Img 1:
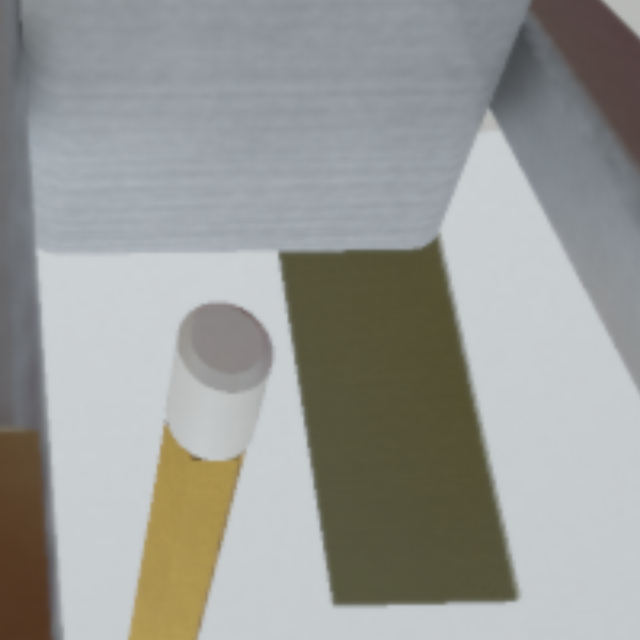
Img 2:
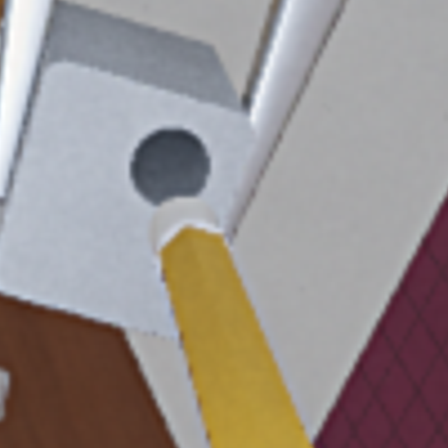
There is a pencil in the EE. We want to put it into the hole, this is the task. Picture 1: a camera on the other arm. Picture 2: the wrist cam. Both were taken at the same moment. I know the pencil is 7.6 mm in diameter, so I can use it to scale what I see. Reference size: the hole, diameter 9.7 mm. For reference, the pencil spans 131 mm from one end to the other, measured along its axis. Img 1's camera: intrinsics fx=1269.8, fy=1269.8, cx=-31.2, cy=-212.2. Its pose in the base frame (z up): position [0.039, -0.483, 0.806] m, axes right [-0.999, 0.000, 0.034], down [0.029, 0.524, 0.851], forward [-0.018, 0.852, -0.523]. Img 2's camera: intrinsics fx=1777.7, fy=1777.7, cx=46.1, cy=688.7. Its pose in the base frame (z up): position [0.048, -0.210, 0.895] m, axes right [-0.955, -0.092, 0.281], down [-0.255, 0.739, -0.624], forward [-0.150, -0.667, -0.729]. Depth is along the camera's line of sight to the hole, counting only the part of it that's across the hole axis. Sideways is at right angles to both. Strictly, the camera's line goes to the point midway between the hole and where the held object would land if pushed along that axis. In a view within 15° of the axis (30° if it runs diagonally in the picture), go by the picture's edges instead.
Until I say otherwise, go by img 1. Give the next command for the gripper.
It's lined up and straight, so slide it straight in.
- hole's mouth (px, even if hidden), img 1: (281, 136)
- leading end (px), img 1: (226, 339)
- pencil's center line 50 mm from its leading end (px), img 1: (172, 596)
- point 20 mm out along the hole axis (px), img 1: (242, 295)
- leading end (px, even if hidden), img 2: (183, 230)
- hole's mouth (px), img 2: (170, 168)
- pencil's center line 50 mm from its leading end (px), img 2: (232, 374)
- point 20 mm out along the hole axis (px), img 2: (182, 210)
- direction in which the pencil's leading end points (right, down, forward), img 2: [-0.01, -0.46, 0.89]
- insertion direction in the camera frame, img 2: [-0.01, -0.49, 0.87]
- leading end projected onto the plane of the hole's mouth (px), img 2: (166, 170)
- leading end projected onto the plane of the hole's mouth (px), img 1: (274, 132)

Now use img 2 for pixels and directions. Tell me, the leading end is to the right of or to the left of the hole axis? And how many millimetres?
left, 0.4 mm

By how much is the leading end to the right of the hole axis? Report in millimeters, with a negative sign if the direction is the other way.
-0.4
